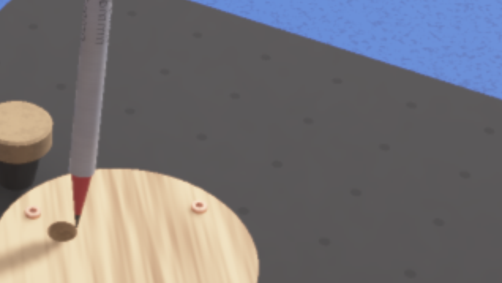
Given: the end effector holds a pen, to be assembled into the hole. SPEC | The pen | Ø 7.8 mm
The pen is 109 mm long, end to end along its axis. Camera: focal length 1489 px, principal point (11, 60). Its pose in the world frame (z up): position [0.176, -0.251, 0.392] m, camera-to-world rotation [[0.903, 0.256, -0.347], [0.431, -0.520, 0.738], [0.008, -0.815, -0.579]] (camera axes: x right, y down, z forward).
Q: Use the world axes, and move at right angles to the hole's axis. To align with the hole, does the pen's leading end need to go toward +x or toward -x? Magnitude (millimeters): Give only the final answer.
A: -x, 4.3 mm

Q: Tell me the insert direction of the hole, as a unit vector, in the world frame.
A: [0.00, 0.00, -1.00]

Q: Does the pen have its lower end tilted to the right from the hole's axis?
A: No

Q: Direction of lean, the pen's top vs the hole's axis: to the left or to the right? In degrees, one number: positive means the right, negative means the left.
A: 3

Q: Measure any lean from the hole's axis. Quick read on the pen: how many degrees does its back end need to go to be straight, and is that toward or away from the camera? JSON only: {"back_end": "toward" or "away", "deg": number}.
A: {"back_end": "toward", "deg": 14}

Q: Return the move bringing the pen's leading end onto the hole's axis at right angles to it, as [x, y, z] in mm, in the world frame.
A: [-4.3, -0.9, 0.0]

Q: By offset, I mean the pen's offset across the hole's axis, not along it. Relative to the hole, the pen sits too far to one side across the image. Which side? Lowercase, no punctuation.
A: right

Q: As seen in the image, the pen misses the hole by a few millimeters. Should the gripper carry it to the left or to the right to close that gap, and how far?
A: To the left, 4.3 mm
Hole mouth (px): (62, 231)
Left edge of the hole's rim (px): (46, 230)
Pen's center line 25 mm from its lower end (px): (83, 152)
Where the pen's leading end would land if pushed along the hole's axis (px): (76, 233)
